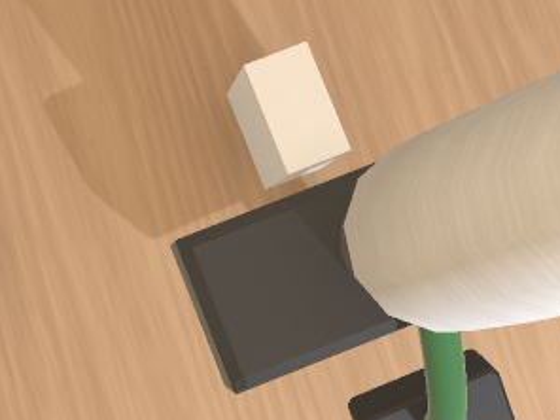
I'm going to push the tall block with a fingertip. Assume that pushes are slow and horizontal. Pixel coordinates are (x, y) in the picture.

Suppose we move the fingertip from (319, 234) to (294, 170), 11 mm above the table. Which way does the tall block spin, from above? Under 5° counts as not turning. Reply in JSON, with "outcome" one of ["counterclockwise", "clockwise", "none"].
{"outcome": "none"}
